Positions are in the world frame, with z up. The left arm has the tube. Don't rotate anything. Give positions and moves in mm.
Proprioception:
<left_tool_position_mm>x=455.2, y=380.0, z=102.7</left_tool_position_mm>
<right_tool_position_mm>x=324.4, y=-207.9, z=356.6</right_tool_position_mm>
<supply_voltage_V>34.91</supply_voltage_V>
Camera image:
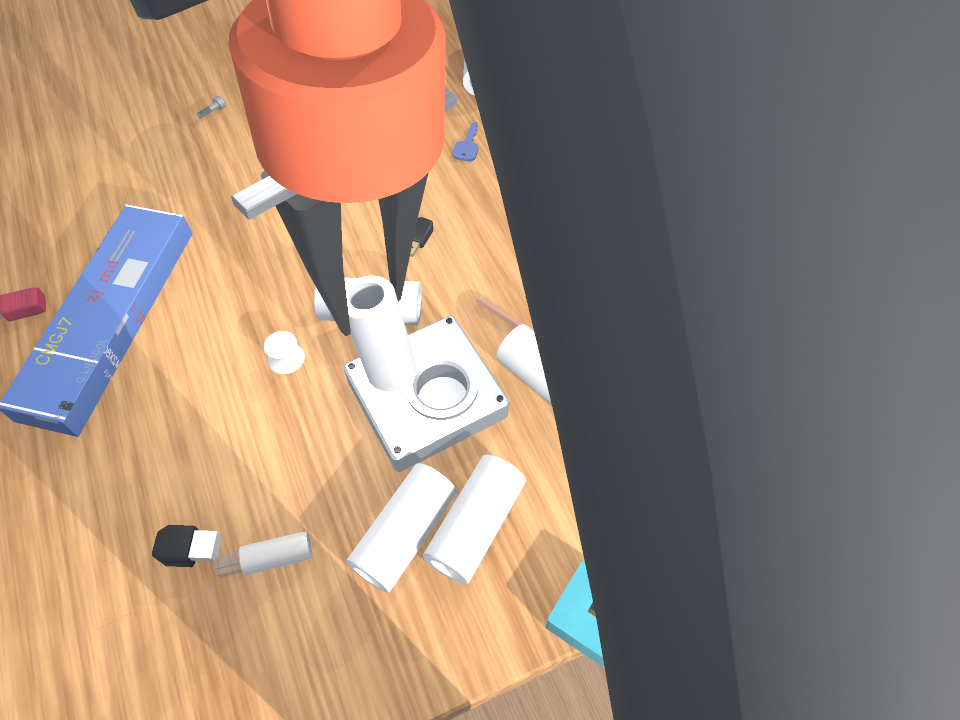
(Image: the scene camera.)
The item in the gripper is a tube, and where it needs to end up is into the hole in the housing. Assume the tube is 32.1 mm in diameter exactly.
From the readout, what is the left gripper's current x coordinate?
455.2
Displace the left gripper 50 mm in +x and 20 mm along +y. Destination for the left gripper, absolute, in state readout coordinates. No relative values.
x=505.2, y=400.0, z=102.7
